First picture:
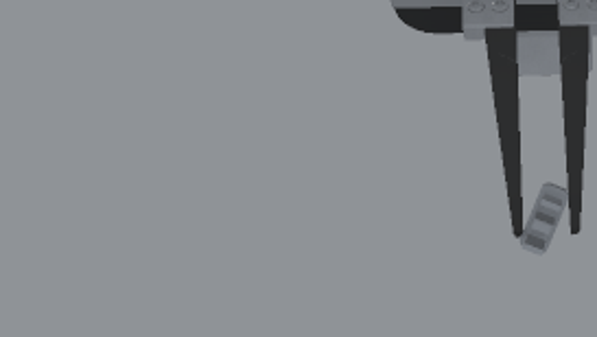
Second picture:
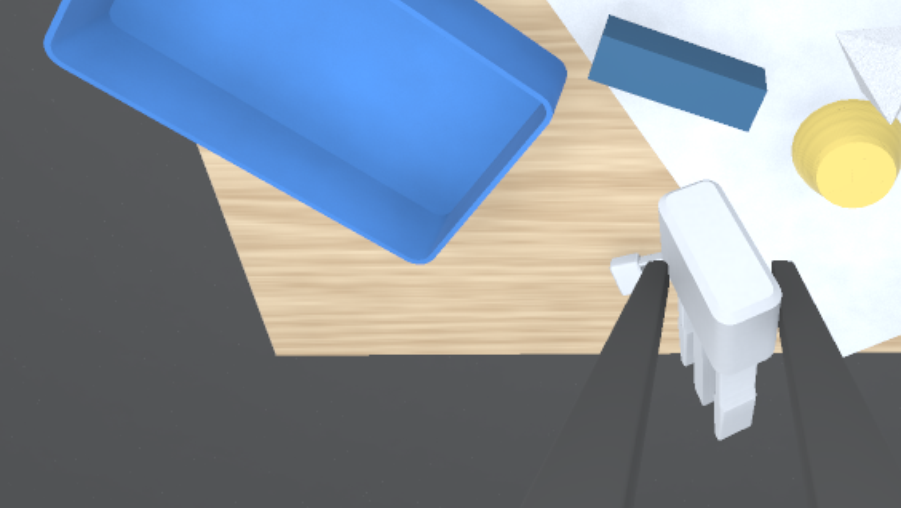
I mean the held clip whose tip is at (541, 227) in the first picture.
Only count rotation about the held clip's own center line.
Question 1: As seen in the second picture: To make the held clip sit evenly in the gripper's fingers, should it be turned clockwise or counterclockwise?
Clockwise
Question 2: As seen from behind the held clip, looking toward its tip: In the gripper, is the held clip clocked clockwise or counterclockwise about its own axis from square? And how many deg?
Counterclockwise, 25.3°
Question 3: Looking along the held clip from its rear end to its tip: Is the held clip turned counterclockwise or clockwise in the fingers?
Counterclockwise
